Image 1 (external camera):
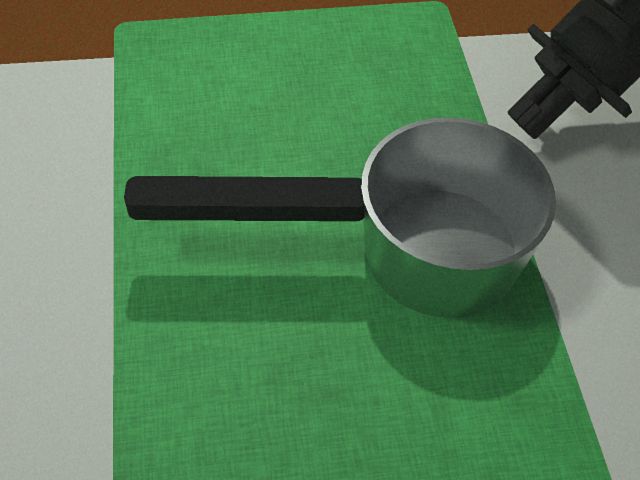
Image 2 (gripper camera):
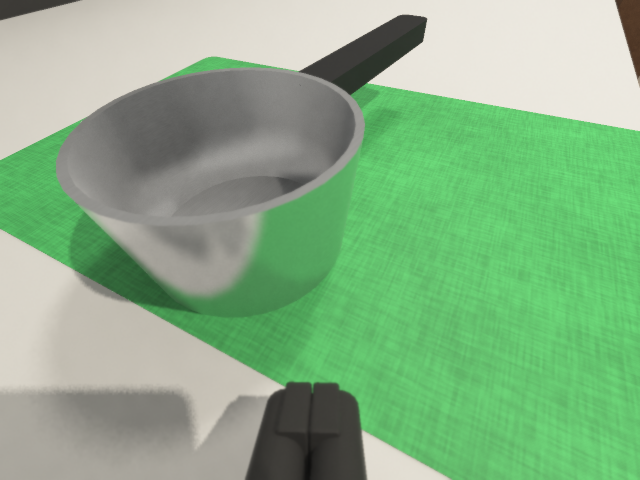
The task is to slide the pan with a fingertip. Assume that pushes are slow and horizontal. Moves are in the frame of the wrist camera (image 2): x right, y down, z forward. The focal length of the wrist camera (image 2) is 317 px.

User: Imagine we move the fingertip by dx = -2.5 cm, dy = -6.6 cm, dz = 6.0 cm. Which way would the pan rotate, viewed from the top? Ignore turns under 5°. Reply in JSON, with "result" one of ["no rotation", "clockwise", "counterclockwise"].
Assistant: {"result": "no rotation"}
